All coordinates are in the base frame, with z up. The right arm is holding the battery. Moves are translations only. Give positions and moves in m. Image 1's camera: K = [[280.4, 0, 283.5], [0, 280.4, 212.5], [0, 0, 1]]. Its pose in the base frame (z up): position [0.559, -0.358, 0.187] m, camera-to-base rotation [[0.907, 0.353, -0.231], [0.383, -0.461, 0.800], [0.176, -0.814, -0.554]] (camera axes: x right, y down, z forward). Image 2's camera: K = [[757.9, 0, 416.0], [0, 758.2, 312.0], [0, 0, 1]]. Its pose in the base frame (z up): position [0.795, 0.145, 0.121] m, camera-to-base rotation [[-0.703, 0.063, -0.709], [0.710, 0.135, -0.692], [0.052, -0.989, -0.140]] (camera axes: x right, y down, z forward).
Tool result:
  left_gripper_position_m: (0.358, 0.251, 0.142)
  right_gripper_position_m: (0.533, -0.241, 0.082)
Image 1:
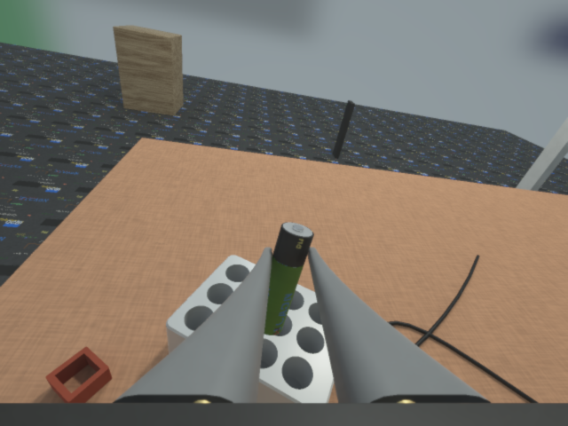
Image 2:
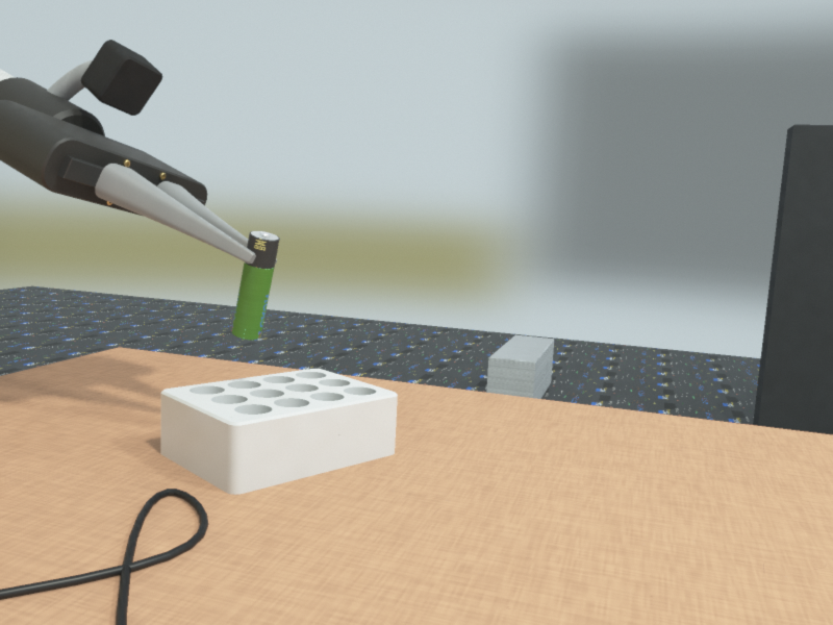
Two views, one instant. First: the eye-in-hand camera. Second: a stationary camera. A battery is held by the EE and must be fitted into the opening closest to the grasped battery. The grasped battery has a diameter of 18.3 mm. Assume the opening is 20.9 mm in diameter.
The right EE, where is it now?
(0.533, -0.241, 0.082)
